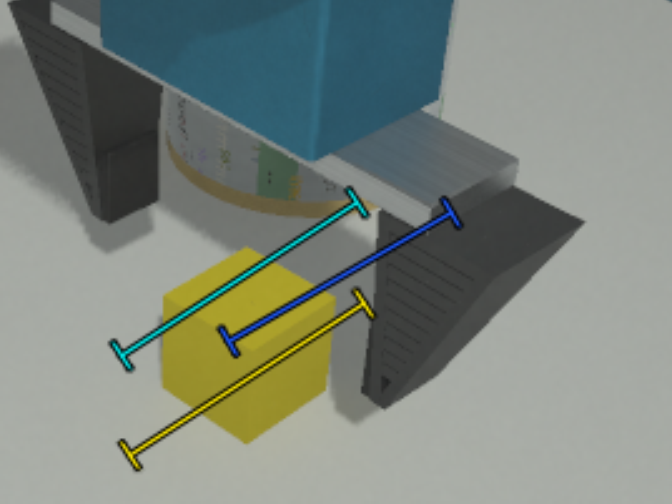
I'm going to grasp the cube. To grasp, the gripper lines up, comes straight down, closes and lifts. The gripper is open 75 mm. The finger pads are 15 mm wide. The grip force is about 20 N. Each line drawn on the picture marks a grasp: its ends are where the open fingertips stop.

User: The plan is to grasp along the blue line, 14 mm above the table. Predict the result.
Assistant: A finger hits the cube on the way in.
